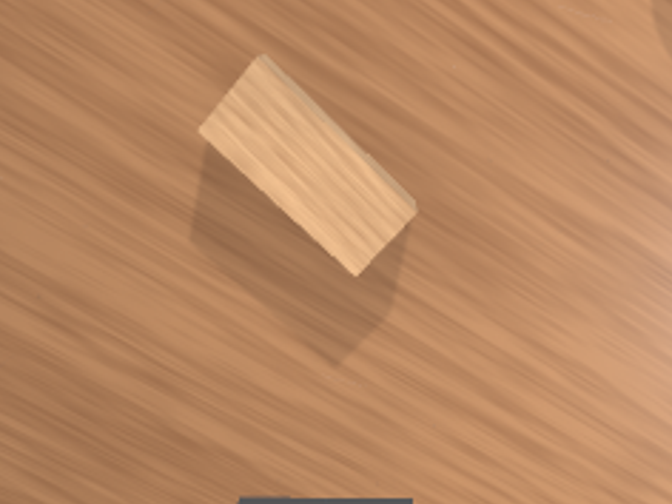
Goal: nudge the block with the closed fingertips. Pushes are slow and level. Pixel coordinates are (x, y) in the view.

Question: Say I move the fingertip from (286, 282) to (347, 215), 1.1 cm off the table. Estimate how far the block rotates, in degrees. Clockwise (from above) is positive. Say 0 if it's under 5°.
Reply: -33
